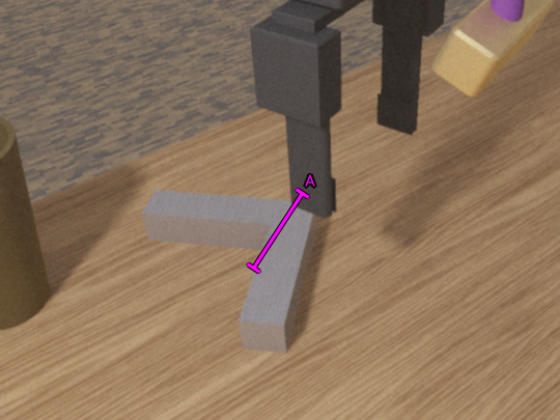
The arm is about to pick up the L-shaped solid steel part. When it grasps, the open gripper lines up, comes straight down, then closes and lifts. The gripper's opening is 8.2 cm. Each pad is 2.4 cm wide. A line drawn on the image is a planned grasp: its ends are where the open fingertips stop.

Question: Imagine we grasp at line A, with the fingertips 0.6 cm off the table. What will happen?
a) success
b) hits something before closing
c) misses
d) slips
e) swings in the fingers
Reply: b
